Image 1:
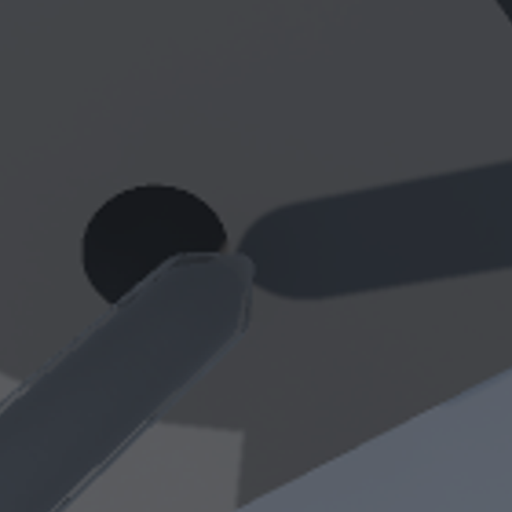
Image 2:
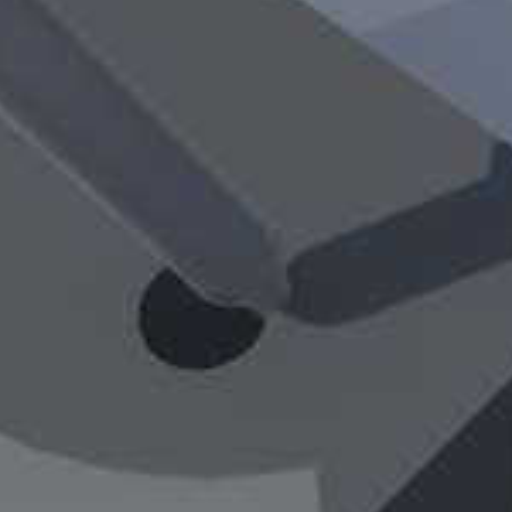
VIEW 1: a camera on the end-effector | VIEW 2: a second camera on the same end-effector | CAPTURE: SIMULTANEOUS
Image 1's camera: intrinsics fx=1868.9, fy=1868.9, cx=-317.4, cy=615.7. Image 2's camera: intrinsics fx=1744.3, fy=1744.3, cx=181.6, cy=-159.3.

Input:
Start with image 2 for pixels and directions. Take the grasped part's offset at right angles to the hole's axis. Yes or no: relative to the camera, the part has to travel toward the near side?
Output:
No
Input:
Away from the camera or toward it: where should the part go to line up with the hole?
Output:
Away from it
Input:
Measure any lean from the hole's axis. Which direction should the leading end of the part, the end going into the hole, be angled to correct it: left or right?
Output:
left
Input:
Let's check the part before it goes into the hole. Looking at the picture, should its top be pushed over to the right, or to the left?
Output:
Right
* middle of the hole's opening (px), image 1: (154, 253)
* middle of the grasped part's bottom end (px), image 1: (241, 266)
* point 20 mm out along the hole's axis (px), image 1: (124, 368)
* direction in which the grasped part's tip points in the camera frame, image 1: [0.61, -0.50, 0.61]
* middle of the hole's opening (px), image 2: (203, 309)
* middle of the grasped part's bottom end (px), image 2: (279, 299)
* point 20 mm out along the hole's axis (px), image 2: (158, 178)
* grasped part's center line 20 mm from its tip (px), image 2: (161, 187)
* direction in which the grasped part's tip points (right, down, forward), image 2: [0.52, 0.62, 0.59]
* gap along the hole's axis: 0.5 mm
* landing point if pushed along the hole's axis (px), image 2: (280, 303)
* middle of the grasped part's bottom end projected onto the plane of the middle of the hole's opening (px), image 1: (241, 263)
